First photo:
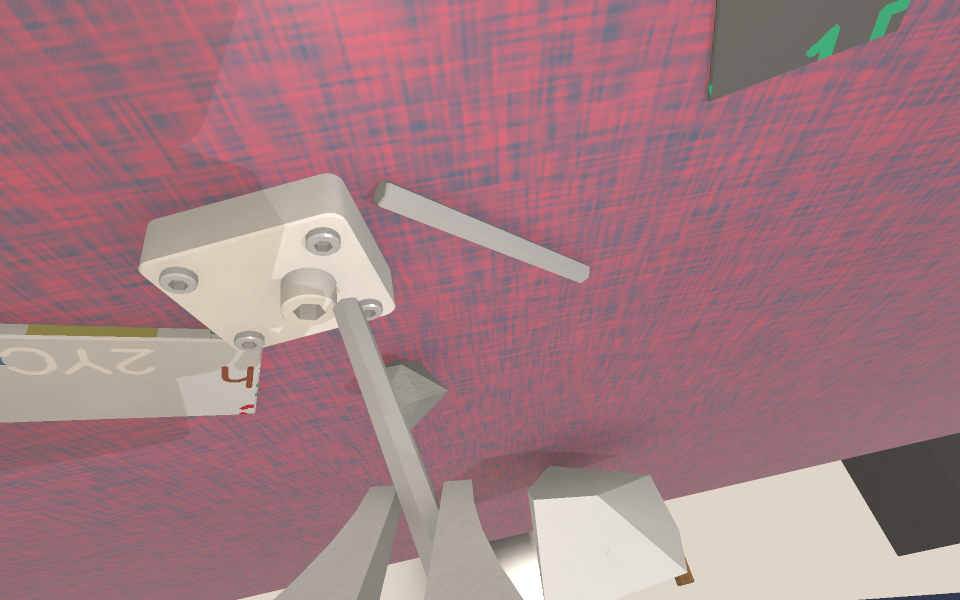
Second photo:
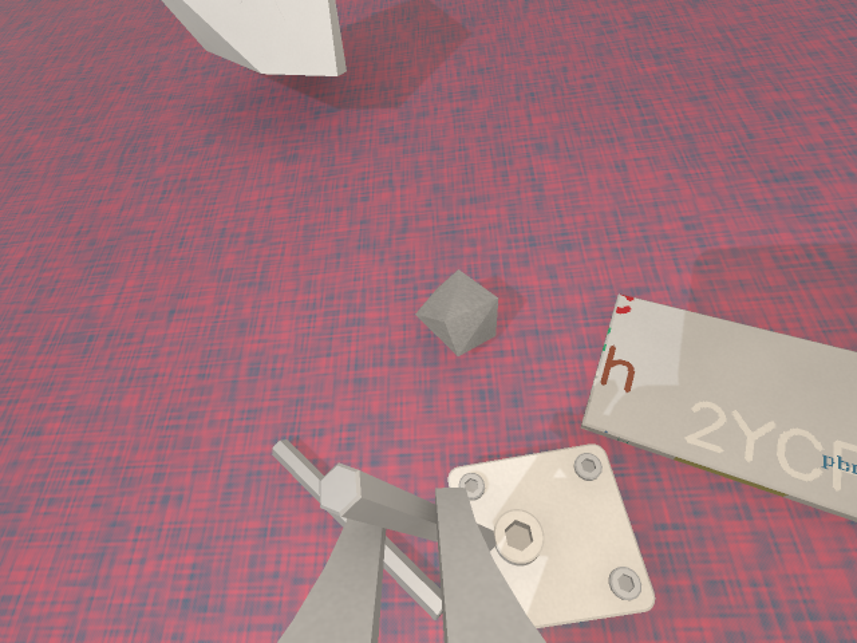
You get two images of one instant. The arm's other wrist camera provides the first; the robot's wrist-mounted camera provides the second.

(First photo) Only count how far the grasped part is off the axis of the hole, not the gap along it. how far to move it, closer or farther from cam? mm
farther, 2.7 mm

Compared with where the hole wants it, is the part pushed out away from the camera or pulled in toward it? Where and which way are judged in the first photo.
Pulled in

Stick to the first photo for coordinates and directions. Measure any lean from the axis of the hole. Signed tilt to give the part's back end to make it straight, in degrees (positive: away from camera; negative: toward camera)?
+4°

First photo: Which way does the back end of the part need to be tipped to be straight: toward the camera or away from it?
The back end needs to be tipped away from the camera.

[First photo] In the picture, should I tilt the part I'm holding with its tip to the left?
No

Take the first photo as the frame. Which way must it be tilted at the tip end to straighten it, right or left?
right

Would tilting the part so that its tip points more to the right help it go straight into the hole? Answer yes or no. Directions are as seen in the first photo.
yes

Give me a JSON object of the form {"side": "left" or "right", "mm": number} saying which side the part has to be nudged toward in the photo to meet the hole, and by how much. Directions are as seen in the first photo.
{"side": "left", "mm": 7.0}

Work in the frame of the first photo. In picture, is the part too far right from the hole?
Yes

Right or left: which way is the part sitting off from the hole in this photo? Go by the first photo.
right
